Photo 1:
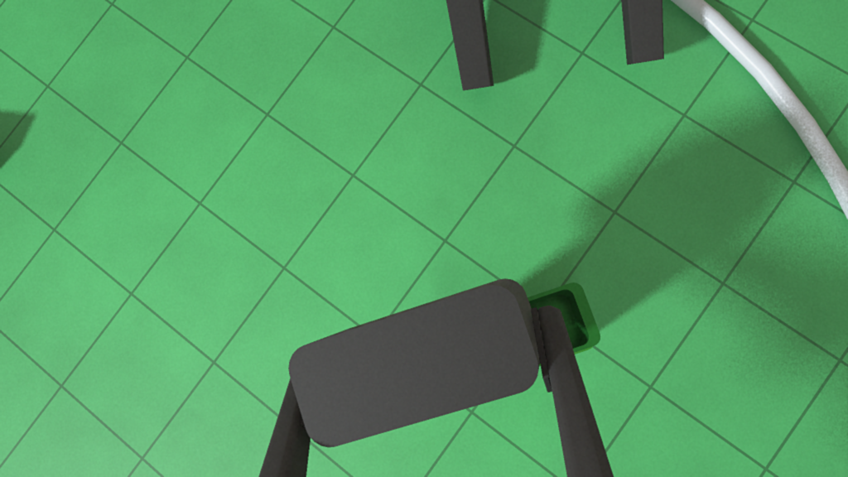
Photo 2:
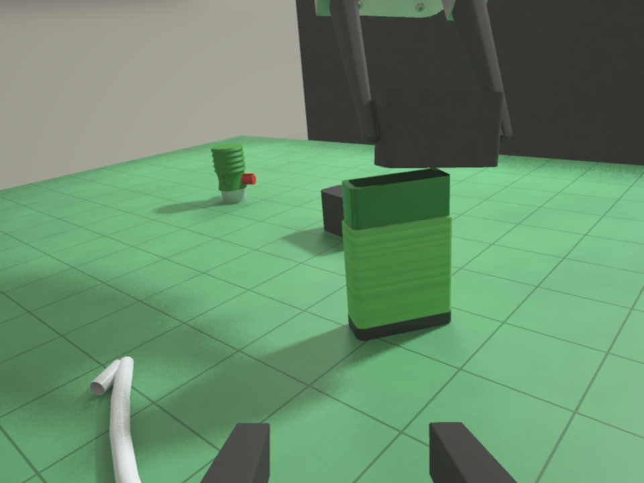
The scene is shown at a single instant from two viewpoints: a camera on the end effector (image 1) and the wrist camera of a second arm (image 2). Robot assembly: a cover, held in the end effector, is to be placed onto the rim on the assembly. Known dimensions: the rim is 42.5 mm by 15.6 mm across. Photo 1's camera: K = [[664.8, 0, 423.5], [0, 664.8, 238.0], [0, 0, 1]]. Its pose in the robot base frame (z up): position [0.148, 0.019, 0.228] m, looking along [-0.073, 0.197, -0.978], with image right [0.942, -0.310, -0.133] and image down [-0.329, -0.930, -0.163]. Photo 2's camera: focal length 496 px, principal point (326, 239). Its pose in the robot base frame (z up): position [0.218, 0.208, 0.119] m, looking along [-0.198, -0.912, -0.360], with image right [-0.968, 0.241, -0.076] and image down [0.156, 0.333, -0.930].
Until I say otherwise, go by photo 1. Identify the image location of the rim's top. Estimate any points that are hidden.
(505, 339)

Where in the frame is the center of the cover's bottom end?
(436, 346)

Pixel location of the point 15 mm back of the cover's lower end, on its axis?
(423, 356)

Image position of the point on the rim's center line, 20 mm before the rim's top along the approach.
(504, 338)

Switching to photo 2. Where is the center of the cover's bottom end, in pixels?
(435, 165)

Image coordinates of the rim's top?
(395, 177)

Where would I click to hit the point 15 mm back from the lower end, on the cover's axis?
(437, 127)

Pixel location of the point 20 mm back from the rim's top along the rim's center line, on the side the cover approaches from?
(394, 128)

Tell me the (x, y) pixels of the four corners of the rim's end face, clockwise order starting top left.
(340, 180), (435, 167), (452, 175), (351, 189)

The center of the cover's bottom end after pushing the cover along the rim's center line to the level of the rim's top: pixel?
(435, 174)

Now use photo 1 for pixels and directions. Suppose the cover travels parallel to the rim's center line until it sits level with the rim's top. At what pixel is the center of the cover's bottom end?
(437, 346)

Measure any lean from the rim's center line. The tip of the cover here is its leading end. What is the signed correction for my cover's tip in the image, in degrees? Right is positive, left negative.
-4°

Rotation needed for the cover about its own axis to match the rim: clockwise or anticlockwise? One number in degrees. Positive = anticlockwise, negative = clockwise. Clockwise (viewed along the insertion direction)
1

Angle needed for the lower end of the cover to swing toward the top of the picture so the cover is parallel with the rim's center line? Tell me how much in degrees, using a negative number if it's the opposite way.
-8

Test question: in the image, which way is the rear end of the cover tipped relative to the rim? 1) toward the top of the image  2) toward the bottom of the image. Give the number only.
2

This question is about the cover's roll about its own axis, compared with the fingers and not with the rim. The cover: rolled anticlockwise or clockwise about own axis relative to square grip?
anticlockwise

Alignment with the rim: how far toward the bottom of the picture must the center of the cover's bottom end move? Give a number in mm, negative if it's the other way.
-1.6

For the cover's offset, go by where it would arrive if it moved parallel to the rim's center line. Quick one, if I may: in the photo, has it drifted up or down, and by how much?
Down, 1.6 mm
